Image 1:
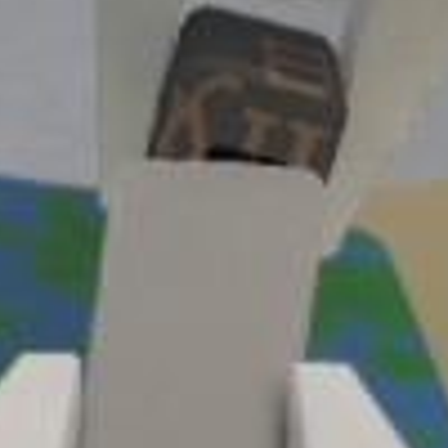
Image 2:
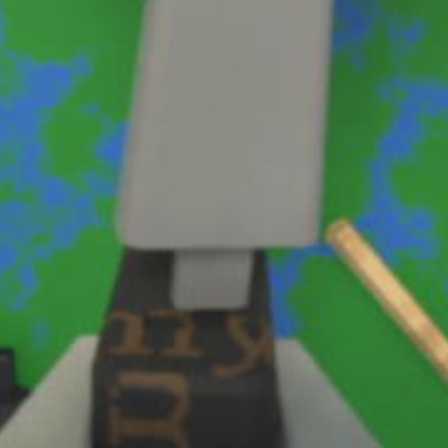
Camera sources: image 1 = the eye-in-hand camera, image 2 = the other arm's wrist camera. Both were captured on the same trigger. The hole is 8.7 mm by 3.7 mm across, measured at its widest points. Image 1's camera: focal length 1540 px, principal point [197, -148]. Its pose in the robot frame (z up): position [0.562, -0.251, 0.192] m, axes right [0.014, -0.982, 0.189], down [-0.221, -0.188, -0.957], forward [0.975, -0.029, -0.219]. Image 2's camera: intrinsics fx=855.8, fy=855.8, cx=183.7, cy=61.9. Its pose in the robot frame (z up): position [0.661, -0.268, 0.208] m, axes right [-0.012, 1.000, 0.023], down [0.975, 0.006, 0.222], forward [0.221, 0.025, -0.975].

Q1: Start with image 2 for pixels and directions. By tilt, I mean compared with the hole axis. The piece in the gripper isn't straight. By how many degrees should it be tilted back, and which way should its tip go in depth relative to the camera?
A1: 2°, tip toward the camera
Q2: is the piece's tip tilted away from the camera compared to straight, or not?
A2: yes
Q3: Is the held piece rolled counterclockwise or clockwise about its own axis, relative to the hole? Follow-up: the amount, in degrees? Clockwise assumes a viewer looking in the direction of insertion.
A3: 13° counterclockwise
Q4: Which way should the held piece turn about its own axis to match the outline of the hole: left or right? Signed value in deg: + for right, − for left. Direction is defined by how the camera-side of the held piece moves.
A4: -13
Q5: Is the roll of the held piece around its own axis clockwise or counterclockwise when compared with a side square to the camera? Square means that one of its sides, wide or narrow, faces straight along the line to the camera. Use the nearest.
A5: Counterclockwise
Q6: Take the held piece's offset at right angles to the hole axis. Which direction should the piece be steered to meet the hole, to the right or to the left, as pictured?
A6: It should be steered to the left.
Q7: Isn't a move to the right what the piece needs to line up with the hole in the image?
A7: No
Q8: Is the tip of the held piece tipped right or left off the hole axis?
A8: Left
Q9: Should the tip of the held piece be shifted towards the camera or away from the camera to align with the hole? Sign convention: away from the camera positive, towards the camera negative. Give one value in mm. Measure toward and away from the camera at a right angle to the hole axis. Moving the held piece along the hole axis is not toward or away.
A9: 0
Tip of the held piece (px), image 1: [222, 173]
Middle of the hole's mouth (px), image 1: [244, 170]
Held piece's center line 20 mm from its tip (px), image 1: [210, 254]
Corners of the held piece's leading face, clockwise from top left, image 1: [184, 158], [261, 162], [260, 188], [183, 183]
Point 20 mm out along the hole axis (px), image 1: [249, 263]
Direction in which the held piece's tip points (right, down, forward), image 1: [0.07, -0.15, 0.99]
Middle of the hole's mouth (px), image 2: [185, 319]
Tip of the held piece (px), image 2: [208, 301]
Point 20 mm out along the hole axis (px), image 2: [188, 133]
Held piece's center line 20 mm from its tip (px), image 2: [227, 116]
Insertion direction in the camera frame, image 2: [-0.01, 0.97, 0.24]
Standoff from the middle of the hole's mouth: 2 mm
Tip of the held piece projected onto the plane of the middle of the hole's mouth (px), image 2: [208, 320]
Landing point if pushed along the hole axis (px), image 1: [222, 164]
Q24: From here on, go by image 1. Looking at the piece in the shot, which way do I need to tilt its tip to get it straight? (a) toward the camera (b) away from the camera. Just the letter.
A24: a
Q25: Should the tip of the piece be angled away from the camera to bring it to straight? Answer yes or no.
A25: no
